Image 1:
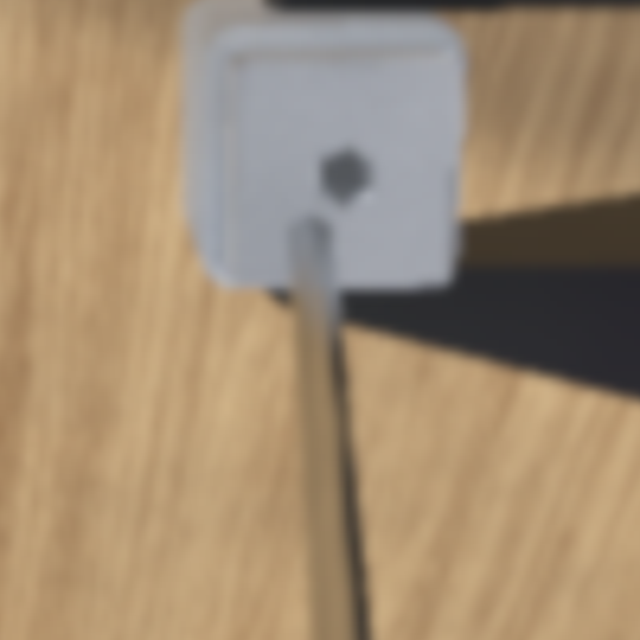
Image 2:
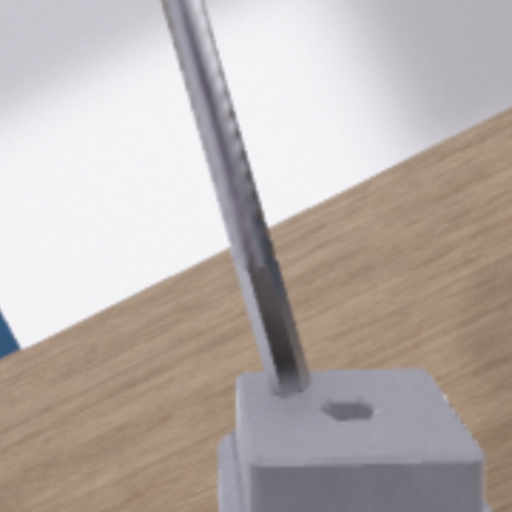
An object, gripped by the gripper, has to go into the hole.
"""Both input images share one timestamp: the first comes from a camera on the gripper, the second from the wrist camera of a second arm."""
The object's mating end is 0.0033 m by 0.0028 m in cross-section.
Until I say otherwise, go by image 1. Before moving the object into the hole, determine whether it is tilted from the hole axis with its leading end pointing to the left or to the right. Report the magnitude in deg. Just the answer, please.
right, 5.2°
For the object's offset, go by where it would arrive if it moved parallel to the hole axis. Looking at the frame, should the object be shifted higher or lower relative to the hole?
Higher
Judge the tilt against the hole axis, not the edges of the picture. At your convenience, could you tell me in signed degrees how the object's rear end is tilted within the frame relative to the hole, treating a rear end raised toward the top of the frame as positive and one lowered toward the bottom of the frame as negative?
-14.9°
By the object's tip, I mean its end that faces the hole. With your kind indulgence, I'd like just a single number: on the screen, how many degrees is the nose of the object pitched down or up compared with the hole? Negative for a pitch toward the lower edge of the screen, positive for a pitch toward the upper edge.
+14.9°
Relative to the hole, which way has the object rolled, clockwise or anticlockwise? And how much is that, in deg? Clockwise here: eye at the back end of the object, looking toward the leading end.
Hard to tell from this view: probably between 8.0° clockwise and 23.0° anticlockwise. I'd look again from closer, or from another side.
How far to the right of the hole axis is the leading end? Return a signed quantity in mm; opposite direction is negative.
-2
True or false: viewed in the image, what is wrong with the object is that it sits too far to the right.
False
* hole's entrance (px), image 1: (345, 176)
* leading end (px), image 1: (309, 234)
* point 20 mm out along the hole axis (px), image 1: (399, 251)
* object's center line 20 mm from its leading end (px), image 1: (322, 396)
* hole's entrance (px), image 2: (348, 408)
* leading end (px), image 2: (292, 389)
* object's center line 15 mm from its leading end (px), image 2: (238, 200)
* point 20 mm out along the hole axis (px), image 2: (348, 140)
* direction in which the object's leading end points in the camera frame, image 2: [0.27, 0.96, -0.01]
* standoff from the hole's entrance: 1 mm
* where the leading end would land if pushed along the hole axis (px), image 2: (292, 396)
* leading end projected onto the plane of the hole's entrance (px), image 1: (308, 232)
